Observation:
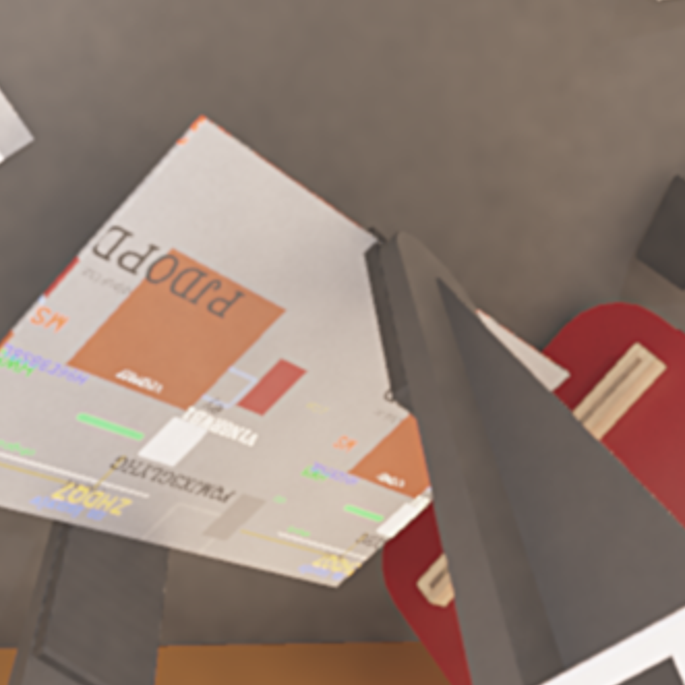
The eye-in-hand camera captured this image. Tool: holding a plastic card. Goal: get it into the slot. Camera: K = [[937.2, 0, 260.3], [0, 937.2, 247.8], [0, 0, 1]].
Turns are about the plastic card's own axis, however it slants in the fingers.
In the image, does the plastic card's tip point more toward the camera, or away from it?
away
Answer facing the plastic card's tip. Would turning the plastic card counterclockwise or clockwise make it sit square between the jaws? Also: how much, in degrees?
9° counterclockwise
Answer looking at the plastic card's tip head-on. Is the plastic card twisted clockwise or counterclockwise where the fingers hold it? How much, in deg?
9° clockwise
